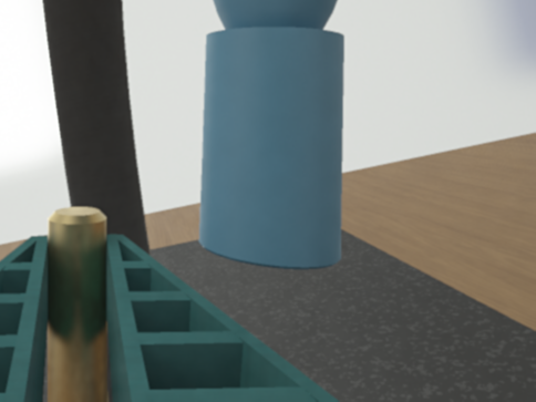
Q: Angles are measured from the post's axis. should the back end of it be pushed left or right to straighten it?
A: left

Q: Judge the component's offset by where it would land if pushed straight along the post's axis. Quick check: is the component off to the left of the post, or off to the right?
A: It's off to the right.

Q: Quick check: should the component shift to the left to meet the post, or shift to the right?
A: It should shift to the left.

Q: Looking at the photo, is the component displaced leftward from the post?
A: No

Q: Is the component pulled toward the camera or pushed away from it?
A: pulled

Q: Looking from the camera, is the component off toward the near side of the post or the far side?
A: Near side

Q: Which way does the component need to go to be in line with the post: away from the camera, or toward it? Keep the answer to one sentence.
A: It needs to go away from the camera.
